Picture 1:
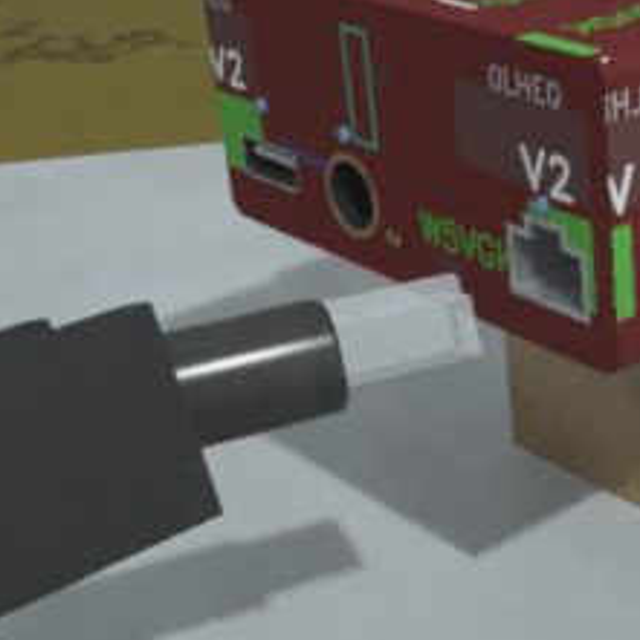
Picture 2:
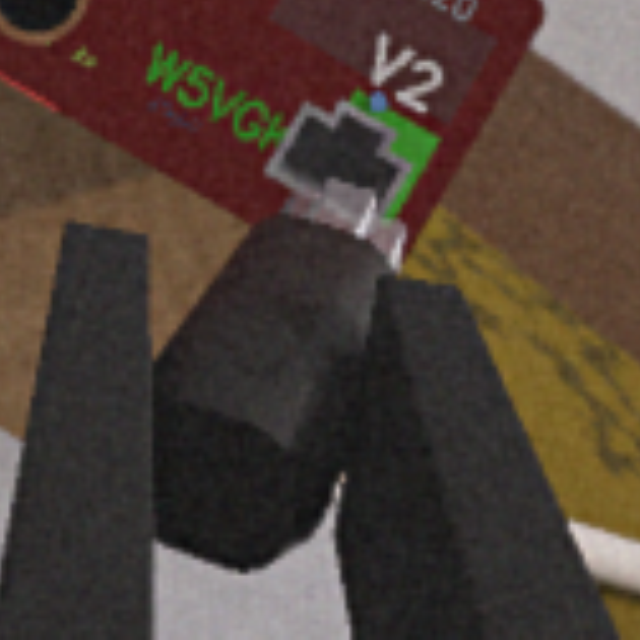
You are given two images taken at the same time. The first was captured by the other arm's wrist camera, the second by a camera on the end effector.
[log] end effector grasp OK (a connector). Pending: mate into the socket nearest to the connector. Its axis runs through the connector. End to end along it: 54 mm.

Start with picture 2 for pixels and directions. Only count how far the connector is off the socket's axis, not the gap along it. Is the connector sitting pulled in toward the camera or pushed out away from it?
Pushed out away from the camera, 1 mm.
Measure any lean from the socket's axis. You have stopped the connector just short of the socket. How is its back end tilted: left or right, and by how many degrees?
Left, 14°
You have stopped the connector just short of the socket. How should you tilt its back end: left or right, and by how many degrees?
Right, 14°
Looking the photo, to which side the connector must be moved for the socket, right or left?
Right
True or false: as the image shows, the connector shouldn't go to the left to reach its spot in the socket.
True
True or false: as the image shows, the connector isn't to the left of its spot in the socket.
False
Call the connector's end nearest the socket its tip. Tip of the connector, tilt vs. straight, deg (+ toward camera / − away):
-13°
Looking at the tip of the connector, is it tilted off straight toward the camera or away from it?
Away
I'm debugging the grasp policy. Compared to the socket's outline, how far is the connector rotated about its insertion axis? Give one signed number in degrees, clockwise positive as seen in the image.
-21°
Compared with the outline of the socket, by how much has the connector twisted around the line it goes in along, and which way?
Anticlockwise, 21°.
